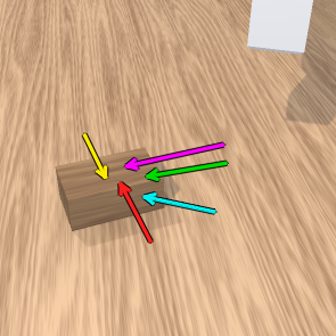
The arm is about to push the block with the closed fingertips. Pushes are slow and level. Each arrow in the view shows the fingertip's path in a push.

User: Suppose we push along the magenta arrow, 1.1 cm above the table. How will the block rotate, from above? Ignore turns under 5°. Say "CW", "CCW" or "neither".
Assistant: CCW
